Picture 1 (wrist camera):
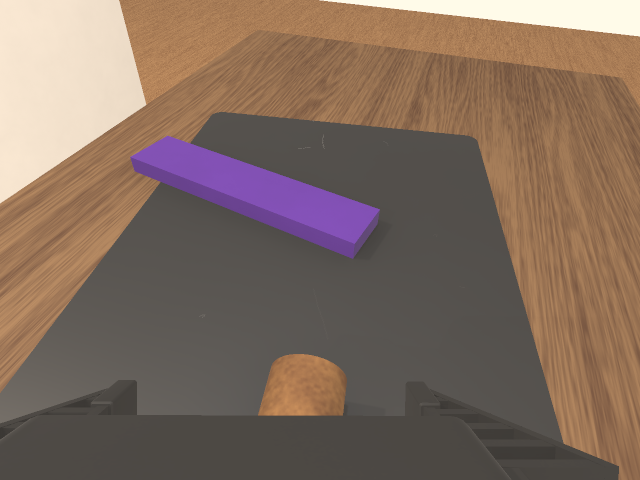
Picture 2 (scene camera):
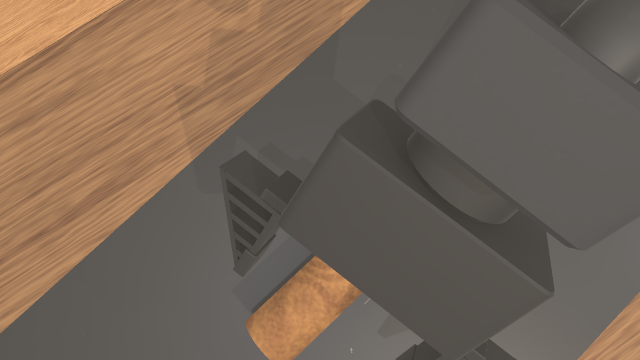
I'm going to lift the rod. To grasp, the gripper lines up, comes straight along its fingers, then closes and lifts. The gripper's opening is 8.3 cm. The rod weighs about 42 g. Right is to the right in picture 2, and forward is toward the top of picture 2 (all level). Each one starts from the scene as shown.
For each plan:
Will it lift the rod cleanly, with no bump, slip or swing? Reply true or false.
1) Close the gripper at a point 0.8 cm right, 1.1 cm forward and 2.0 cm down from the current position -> false
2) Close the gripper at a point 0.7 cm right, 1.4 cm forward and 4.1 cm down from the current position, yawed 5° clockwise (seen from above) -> true
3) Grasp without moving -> false
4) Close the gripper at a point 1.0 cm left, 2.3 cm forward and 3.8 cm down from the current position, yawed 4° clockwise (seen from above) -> true
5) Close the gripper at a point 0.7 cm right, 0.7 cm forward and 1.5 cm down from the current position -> false
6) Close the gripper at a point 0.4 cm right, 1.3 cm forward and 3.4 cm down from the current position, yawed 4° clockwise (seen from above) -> true
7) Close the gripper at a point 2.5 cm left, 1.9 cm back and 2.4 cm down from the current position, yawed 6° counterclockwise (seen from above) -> false
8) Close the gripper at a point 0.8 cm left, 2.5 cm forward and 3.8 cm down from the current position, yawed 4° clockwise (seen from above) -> true
